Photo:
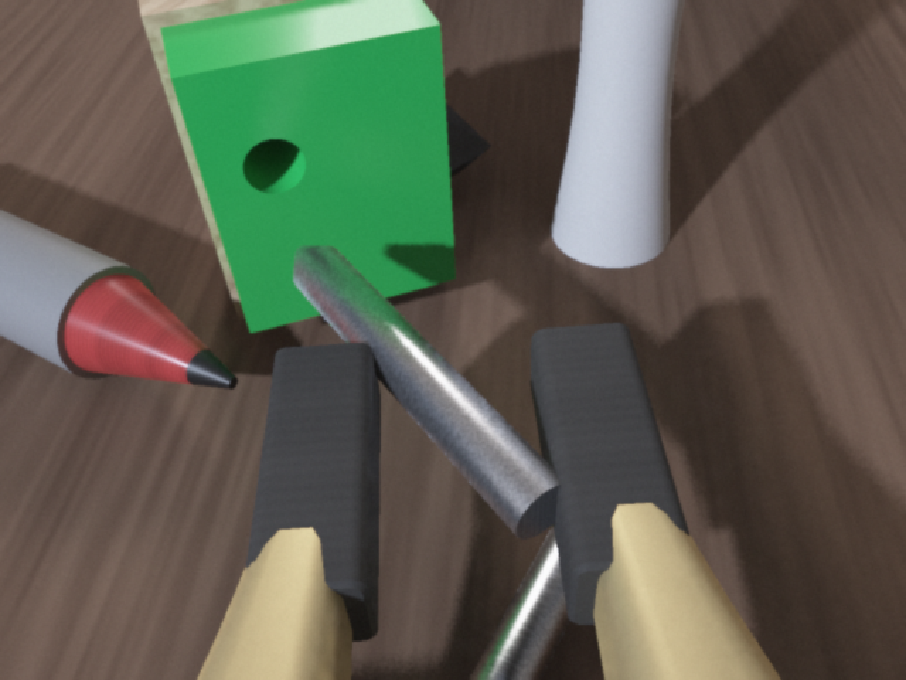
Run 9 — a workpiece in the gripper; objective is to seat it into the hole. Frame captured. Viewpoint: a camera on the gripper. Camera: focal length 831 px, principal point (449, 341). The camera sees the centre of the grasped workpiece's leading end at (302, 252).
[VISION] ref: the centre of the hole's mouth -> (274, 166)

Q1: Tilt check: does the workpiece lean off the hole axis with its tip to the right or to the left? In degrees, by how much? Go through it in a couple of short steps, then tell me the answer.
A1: Tip at (302, 252)
30 mm back along its center line: (432, 391)
If it were straight, that would be at (359, 419)
The difference has a component of 78.8 px to the right
At about 9.32 px/mm, that's 78.8 / 9.32 = 8.5 mm
Its tail end leans asin(8.5 / 30) = 16° that way, so its tip points to the left
Answer: Left, 16°
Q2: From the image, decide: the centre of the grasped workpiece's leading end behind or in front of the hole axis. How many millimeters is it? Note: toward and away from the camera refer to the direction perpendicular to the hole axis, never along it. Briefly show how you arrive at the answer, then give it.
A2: Tip at (302, 252), hole at (274, 166)
Gap along the axis ≈ 8.6 mm
Pushed straight in, it lands at (290, 216)
Its miss has a component of 51.7 px away from the viewer
Scale that way ≈ 6.38 px/mm
Offset = 51.7 / 6.38 = 8.1 mm
Answer: Behind, 8.1 mm
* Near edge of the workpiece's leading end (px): (300, 246)
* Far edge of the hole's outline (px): (283, 192)
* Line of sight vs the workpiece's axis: 43°
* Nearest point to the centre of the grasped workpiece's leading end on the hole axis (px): (287, 202)
